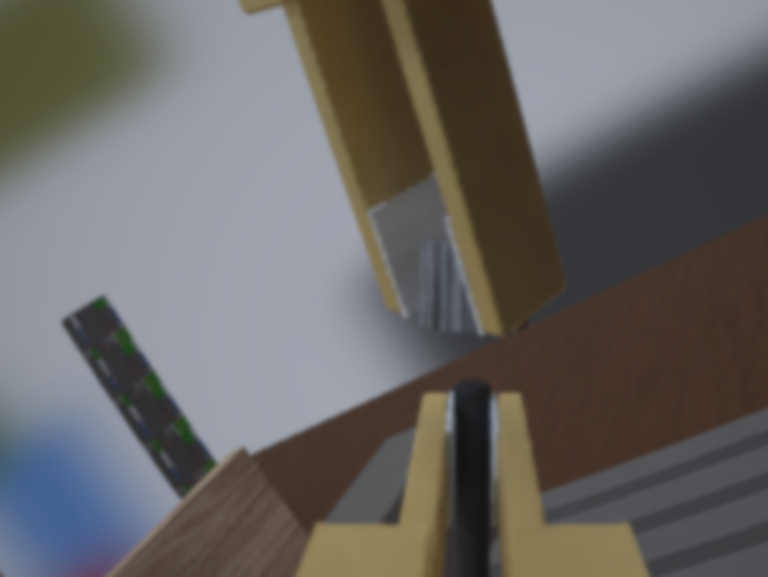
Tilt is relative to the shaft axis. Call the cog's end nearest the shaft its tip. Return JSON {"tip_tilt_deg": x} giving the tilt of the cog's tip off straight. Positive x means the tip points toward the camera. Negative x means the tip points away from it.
{"tip_tilt_deg": 7}
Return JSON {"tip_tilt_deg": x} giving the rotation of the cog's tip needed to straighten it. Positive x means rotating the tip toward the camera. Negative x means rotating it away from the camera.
{"tip_tilt_deg": -7}
